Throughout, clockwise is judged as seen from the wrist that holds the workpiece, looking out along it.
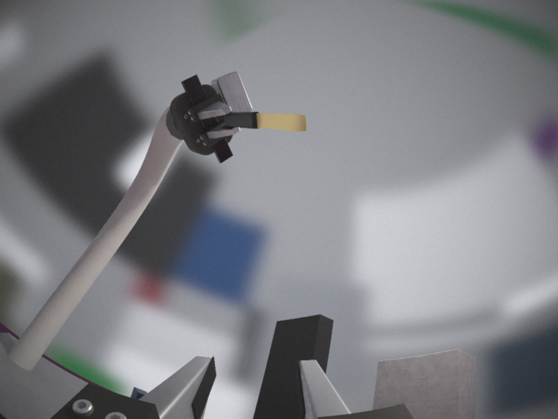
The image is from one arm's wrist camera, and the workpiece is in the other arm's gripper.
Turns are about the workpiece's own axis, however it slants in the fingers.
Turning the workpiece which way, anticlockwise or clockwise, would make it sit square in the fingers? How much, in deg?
clockwise, 18 degrees
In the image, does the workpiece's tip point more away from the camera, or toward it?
toward
